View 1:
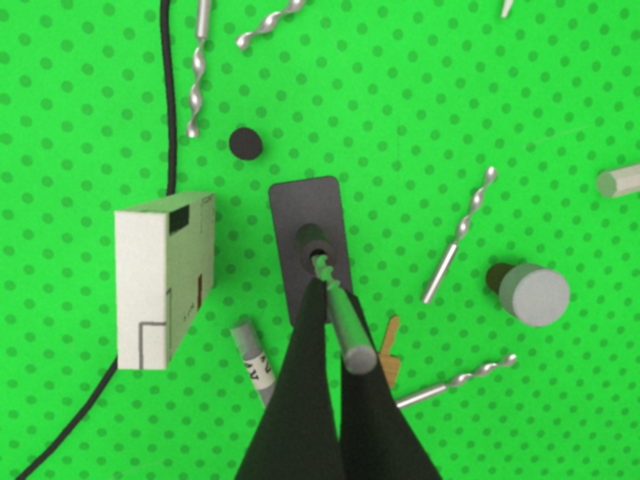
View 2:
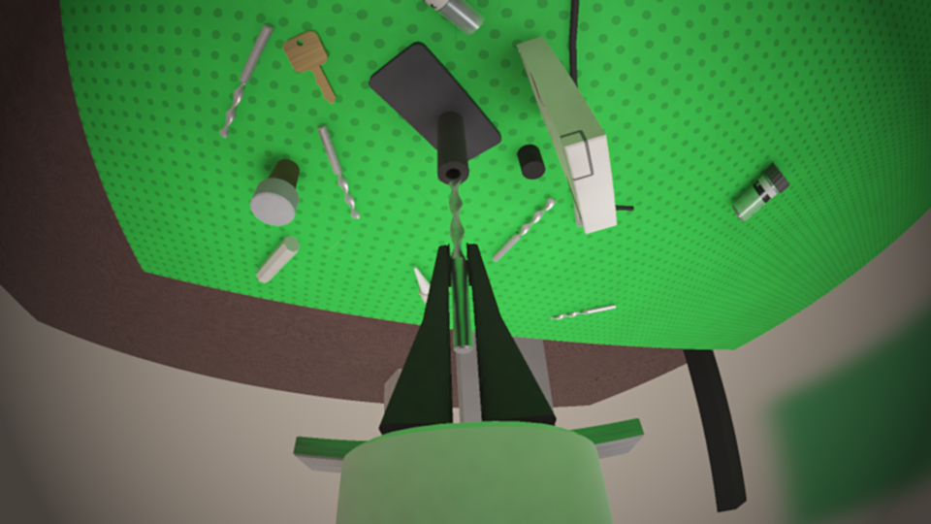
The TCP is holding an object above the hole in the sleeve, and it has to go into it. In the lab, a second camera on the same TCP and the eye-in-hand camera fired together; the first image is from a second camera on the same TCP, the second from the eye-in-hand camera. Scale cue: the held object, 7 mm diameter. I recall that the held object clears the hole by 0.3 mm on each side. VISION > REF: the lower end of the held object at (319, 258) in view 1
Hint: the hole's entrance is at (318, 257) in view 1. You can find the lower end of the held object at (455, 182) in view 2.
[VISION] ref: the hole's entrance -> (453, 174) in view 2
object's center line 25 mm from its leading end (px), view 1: (326, 275)
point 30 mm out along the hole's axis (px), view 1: (326, 276)
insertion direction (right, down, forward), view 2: [-0.06, -0.82, 0.56]
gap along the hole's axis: 5.3 mm
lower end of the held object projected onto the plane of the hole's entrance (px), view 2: (454, 175)
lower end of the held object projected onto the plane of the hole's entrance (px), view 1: (318, 255)

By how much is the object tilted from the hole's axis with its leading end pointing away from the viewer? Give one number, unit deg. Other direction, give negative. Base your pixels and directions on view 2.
1
